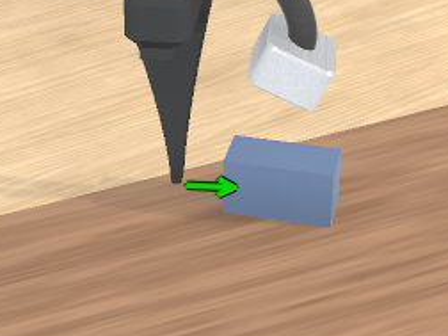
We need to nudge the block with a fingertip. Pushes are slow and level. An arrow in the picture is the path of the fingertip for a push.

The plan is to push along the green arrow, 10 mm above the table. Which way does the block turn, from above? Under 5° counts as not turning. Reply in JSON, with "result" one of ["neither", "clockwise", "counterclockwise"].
{"result": "neither"}

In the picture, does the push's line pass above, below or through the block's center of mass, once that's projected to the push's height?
Through it

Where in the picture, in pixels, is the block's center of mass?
(282, 180)

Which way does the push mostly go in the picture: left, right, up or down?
right
